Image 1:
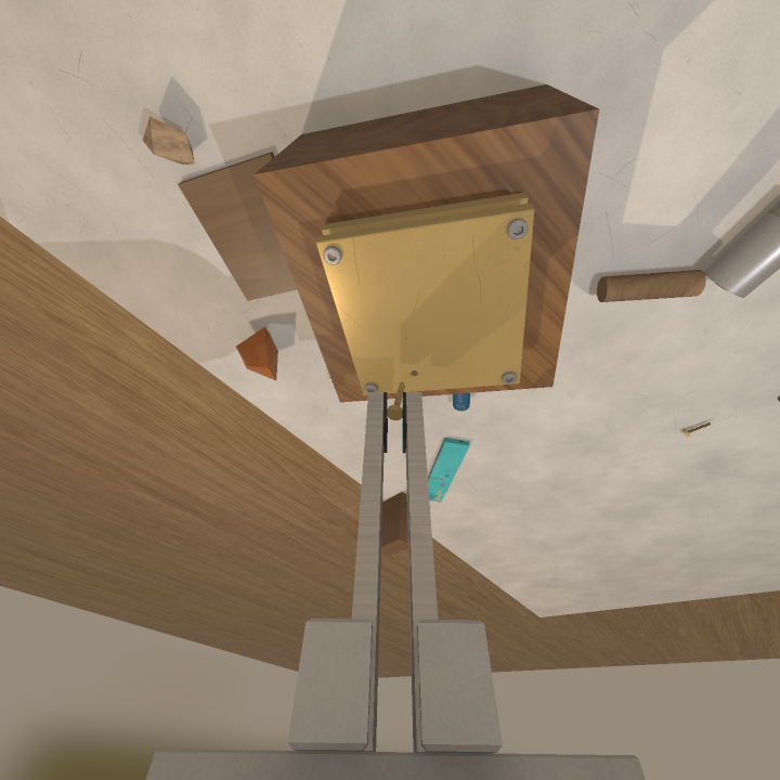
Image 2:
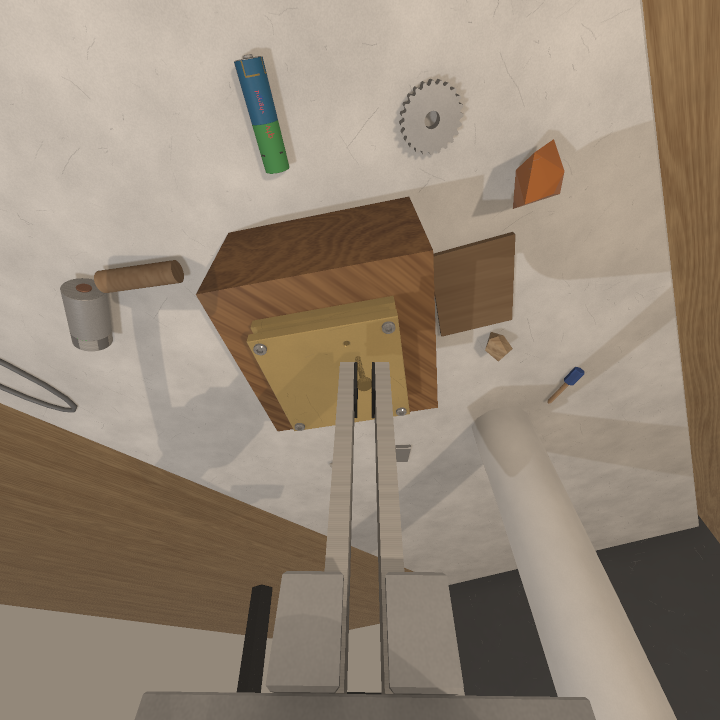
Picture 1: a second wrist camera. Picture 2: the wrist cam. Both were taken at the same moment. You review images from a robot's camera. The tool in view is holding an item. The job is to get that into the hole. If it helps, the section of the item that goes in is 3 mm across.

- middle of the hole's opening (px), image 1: x=414, y=373
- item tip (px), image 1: x=402, y=383
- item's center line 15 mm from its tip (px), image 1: x=396, y=406
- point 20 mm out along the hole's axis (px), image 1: x=413, y=403
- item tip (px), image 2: x=357, y=357
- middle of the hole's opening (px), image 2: x=346, y=343
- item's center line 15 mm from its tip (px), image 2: x=363, y=378
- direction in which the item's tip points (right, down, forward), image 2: [-0.18, -0.67, 0.72]
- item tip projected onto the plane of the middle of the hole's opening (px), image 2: x=356, y=345
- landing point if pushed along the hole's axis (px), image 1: x=403, y=370

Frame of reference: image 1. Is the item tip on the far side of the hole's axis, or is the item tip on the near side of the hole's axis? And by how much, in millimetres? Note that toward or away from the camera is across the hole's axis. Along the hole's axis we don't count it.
1.6 mm to the near side

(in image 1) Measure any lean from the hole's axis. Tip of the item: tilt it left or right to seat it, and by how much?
Left by 8°

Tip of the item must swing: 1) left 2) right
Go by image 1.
1
